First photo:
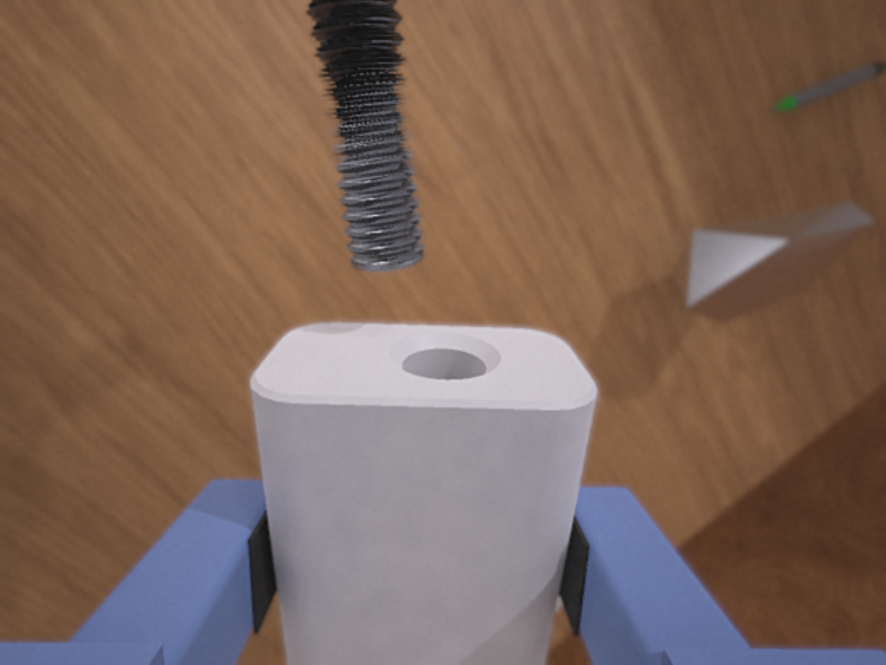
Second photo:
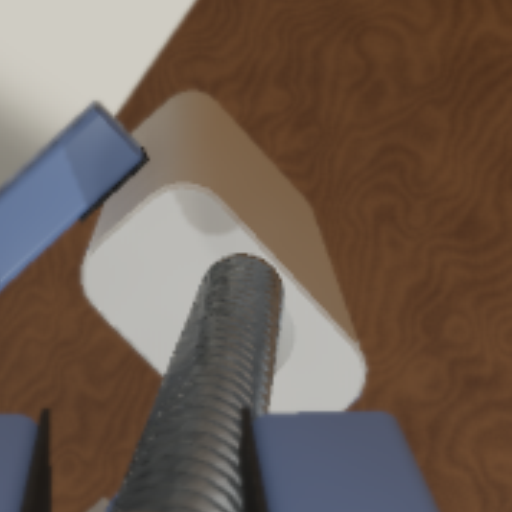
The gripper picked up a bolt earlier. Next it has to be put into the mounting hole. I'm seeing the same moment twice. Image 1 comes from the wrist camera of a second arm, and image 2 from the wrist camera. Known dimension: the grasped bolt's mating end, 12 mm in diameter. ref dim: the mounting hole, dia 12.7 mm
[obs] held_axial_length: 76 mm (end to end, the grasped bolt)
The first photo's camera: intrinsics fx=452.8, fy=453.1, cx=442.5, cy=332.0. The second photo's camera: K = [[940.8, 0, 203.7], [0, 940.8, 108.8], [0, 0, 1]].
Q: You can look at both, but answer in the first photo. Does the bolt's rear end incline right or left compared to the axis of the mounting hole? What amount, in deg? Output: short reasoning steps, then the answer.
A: Leading end at (387, 260)
30 mm back along its center line: (357, 30)
If it were straight, that would be at (387, 33)
The difference has a component of 28.5 px left
At about 7.89 px/mm, that's 28.5 / 7.89 = 3.6 mm
Its rear end leans asin(3.6 / 30) = 7° that way, so its leading end points right
Final answer: Left, 7°

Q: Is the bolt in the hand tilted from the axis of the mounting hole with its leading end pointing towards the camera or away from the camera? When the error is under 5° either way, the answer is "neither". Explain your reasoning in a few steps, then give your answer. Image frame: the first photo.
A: If it were straight, the bolt would be seen about 77° from end-on
It's seen about 74° from end-on
Its rear end leans 77 - 74 = 3° towards the camera, so its leading end points away from the camera
Final answer: neither

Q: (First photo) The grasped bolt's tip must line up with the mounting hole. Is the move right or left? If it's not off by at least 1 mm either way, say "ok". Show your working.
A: Leading end at (387, 260), mounting hole at (444, 353)
Gap along the axis ≈ 11.9 mm
Pushed straight in, it lands at (388, 331)
Its miss has a component of 57.0 px left
Scale that way ≈ 6.39 px/mm
Offset = 57.0 / 6.39 = 8.9 mm
Final answer: Right

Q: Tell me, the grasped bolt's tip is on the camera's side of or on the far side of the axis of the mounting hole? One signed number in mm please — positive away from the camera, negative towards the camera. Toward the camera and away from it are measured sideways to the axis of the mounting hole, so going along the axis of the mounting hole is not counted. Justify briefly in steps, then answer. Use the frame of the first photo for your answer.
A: The first photo: leading end at (387, 260), mounting hole at (444, 353)
The second photo: leading end at (243, 292), mounting hole at (240, 335)
Let g be the gap along the axis, d the offset away from the first photo's camera, and s the offset to the right in the first photo
s ≈ -8.9 mm
In the first photo it looks 13.9 mm out along the axis: 0.91 g + 0.41 d + 0.03 s = 13.9
In the second photo it looks 0.8 mm across the axis (right is positive): 0.78 d + 0.63 s = 0.8
Solving: g = 11.9 mm, d = 8.2 mm
Final answer: 8.2
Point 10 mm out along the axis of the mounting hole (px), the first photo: (447, 288)
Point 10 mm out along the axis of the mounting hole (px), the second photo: (243, 366)
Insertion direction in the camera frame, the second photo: [0.00, -0.21, 0.98]
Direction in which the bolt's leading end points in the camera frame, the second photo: [0.13, -0.16, 0.98]
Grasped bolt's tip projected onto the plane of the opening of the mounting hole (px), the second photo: (240, 261)
